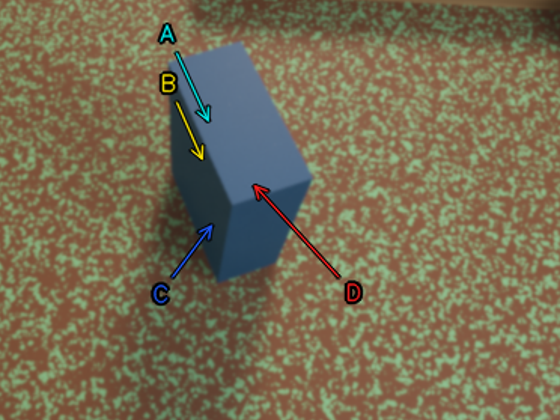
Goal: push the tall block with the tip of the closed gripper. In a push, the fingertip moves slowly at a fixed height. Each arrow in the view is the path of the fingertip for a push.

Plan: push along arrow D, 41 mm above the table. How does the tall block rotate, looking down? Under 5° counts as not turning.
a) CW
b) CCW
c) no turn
c
